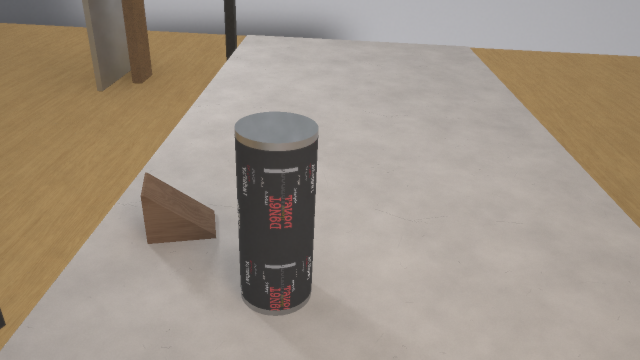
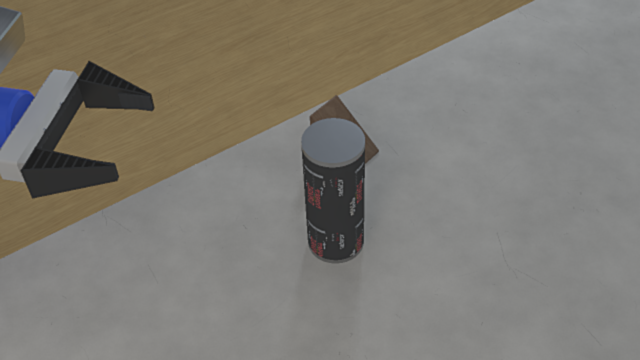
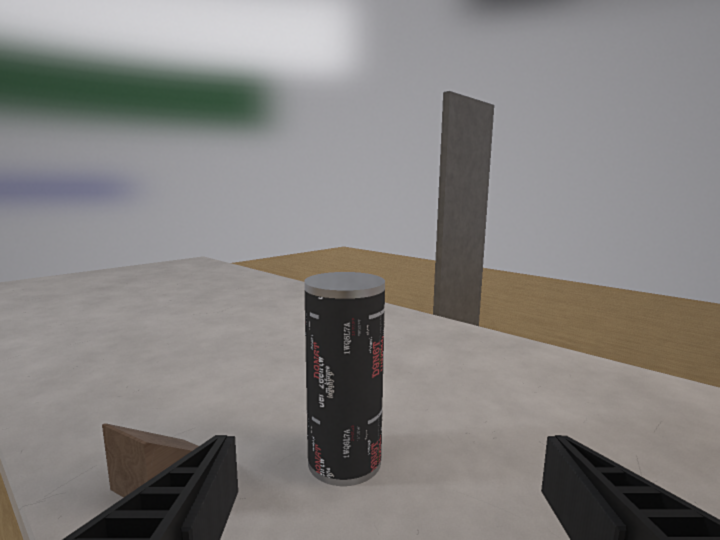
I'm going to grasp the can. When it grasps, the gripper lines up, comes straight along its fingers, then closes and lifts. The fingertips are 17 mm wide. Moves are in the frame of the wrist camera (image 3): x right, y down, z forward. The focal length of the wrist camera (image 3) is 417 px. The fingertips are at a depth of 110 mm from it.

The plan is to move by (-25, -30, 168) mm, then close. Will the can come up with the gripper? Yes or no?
Yes

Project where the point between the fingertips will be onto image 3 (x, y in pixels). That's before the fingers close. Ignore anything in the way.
(334, 301)

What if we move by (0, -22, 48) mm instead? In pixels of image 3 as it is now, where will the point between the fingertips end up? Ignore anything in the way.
(381, 346)

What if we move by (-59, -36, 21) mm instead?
(200, 319)

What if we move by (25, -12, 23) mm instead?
(465, 391)

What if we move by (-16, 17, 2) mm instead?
(331, 521)

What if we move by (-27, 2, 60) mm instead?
(313, 400)

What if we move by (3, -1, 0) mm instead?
(404, 460)

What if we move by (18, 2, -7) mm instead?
(467, 485)
